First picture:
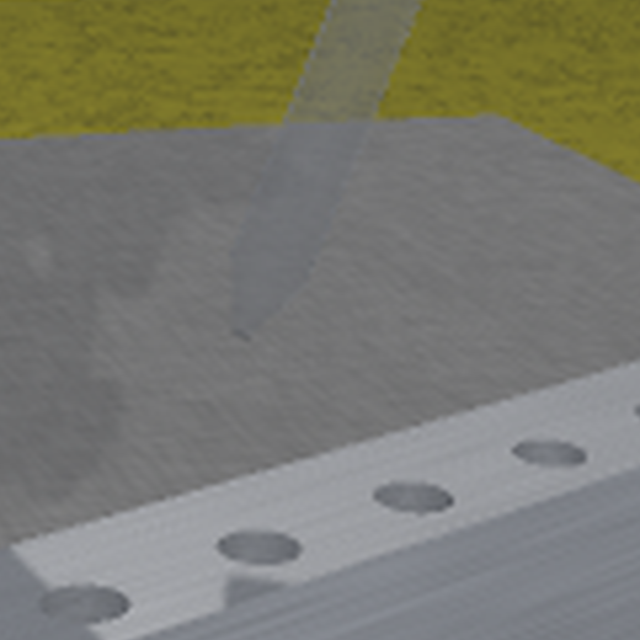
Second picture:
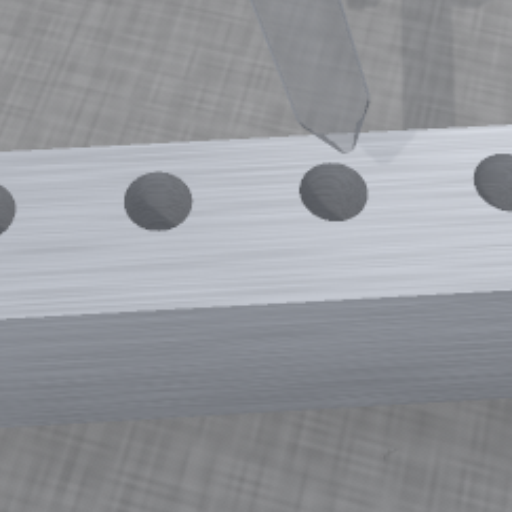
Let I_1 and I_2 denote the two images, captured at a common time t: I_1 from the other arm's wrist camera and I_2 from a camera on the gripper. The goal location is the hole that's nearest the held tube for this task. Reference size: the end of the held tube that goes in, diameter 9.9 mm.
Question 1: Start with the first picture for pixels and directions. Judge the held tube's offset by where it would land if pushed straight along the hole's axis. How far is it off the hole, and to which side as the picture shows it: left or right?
4 mm to the left
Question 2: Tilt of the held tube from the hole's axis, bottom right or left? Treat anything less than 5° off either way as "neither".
Left
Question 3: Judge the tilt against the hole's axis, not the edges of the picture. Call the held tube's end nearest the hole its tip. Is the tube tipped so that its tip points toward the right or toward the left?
Its tip points toward the left.
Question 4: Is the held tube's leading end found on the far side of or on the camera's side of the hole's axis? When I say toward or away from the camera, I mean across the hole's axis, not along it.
Far side
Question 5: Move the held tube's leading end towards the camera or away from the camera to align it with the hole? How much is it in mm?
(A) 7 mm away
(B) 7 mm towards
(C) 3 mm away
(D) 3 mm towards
B
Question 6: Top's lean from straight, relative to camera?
7° away from the camera.
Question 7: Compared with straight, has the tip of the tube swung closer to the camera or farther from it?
closer
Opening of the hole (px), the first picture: [259, 547]
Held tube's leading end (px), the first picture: [241, 334]
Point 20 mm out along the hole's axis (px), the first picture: [267, 395]
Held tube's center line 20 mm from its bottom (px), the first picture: [301, 185]
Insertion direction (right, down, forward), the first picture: [-0.04, 0.93, 0.38]
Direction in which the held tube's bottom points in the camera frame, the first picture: [-0.36, 0.90, 0.26]
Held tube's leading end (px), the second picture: [346, 146]
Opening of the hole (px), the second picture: [333, 191]
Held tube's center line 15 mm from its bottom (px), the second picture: [320, 72]
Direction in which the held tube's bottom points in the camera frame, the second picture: [0.33, 0.58, 0.75]
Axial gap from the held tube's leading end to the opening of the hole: 25 mm
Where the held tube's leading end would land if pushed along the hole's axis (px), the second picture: [325, 235]
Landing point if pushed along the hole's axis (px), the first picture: [232, 523]
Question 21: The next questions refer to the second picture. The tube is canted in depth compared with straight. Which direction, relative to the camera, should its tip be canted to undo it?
Away from the camera
